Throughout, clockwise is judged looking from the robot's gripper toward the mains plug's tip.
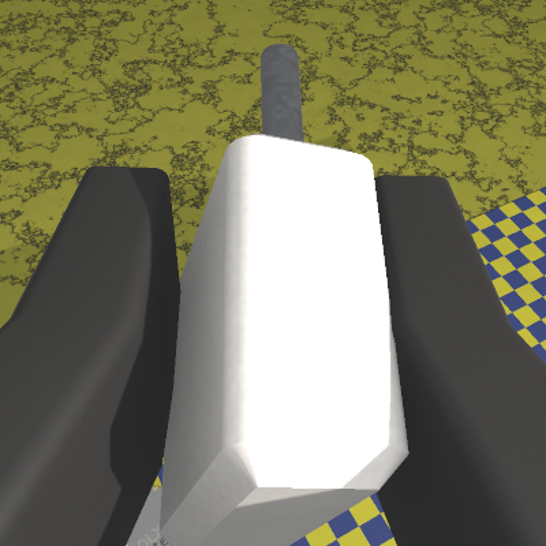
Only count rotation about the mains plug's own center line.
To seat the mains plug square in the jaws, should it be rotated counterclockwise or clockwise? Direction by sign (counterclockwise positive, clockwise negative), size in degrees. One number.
15
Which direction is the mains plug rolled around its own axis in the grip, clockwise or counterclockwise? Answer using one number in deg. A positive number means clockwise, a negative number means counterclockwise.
15
